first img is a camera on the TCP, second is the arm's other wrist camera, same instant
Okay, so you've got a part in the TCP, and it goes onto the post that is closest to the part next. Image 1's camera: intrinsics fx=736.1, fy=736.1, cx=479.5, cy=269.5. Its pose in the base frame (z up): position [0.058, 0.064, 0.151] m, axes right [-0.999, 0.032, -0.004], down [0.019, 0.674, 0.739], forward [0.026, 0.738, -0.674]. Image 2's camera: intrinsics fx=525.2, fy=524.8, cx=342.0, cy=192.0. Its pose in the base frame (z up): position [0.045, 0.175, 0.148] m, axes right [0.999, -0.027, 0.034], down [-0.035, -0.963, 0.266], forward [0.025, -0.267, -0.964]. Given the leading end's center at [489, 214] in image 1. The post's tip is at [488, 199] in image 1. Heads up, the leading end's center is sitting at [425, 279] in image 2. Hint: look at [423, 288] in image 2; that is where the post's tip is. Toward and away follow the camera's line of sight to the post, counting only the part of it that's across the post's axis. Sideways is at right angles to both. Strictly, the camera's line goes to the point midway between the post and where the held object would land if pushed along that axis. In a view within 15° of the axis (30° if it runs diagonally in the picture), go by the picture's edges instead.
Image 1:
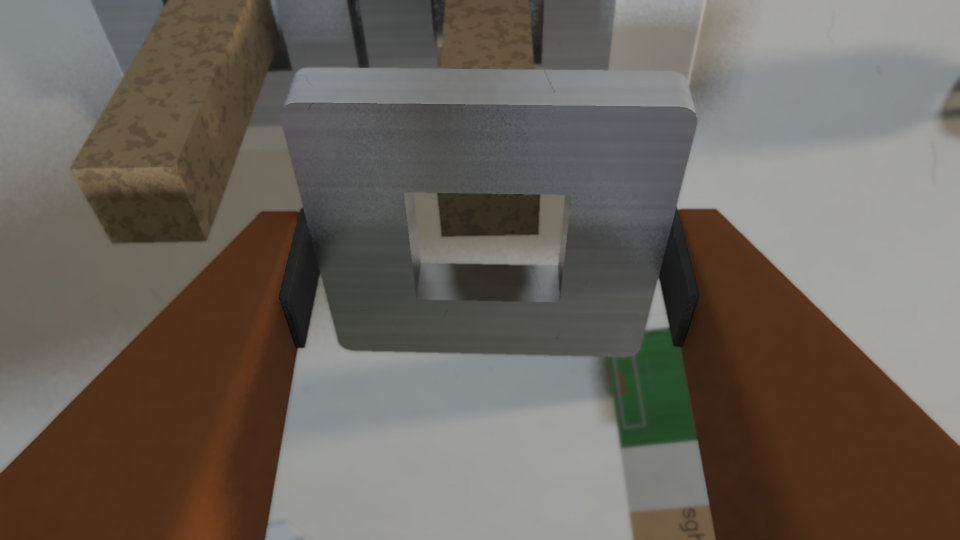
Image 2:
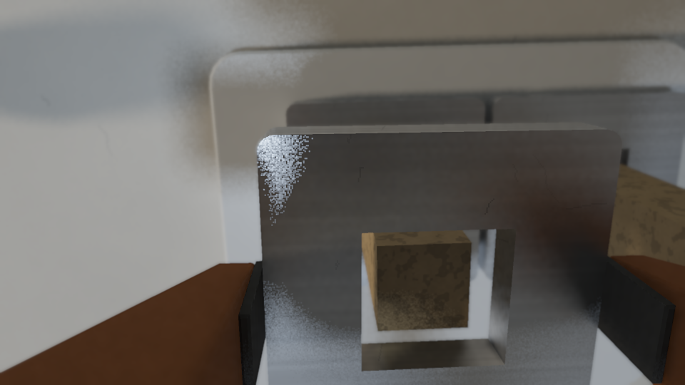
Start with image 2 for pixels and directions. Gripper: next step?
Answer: It's lined up and straight, so slide it straight on.
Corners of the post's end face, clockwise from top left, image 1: [433, 160], [541, 158], [538, 235], [441, 237]
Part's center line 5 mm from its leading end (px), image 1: [488, 238]
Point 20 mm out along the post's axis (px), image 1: [489, 304]
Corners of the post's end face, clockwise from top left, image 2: [376, 246], [471, 242], [468, 327], [377, 331]
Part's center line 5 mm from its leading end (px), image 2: [432, 293]
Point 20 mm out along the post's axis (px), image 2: [452, 358]
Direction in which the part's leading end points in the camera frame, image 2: [-0.07, -0.26, 0.96]
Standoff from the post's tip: 1.0 mm
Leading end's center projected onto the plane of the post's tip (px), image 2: [424, 277]
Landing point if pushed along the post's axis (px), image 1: [489, 209]
